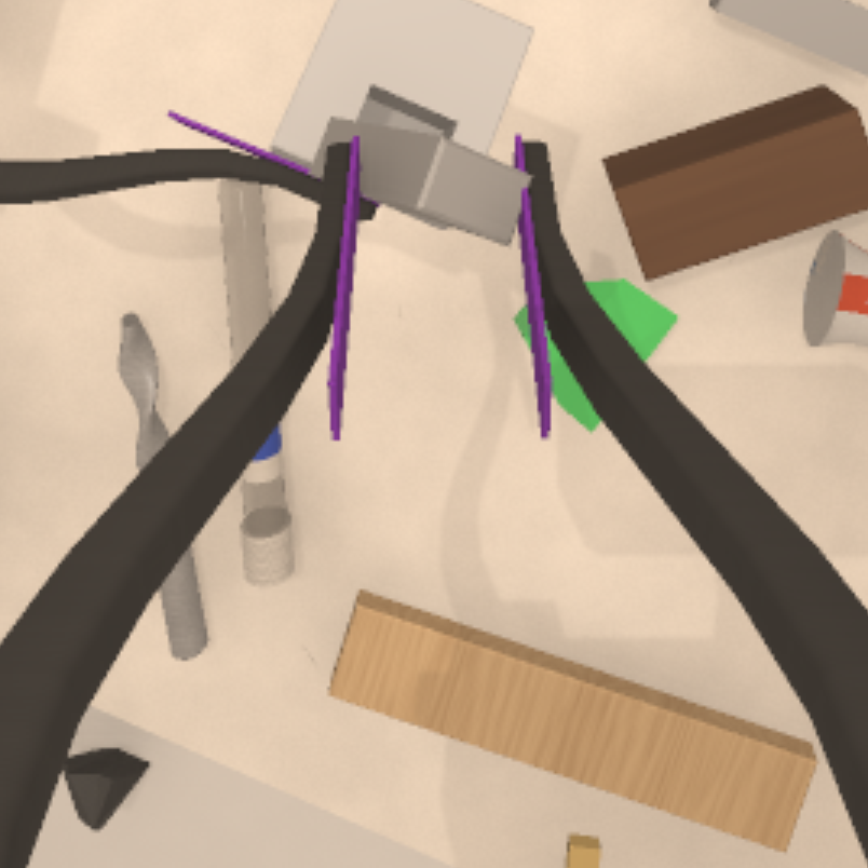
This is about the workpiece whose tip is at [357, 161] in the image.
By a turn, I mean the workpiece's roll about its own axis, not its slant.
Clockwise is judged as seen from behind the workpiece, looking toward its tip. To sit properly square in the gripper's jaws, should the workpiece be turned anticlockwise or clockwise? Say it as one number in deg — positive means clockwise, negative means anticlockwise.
-23
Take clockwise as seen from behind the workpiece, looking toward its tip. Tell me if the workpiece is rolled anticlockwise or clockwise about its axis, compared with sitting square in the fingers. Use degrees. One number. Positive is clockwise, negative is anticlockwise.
23
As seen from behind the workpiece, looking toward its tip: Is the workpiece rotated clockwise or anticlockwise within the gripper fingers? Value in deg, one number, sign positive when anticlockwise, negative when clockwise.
-23
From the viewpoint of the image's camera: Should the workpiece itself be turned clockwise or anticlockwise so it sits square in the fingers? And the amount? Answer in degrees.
23° anticlockwise
